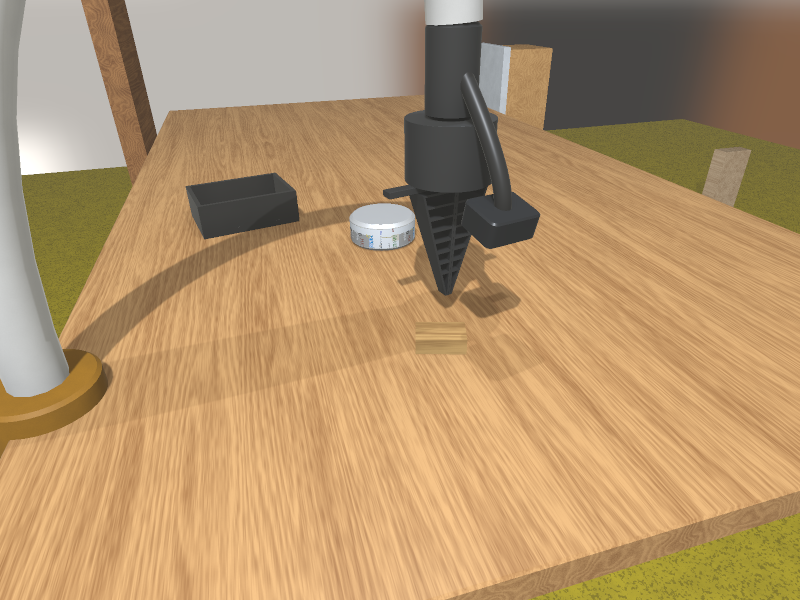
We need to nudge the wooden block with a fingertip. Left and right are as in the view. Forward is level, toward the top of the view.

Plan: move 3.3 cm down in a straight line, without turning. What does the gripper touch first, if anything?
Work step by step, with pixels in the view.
Path of the gripper's tip: (444, 292) to (444, 320)
Height above the table: 2.5 cm to -0.8 cm
After 2.5 cm, a finger hits the table at (449, 316).
Answer: The table
